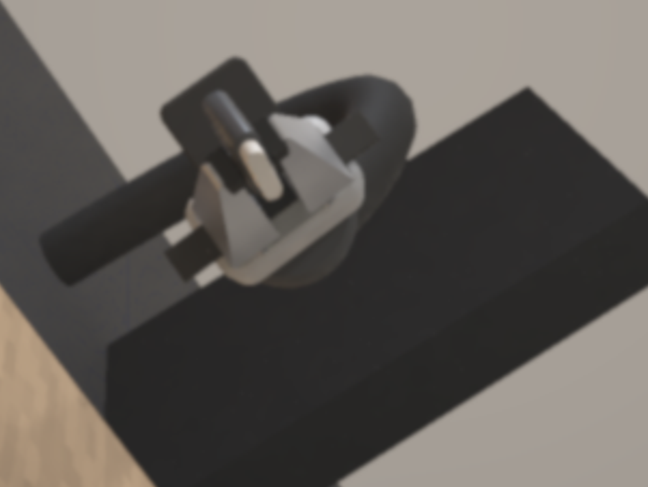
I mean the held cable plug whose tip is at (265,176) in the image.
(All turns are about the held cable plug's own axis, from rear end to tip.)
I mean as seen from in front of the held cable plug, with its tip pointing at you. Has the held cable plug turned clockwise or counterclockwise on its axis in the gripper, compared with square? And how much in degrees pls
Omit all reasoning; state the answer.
Clockwise, 6 degrees
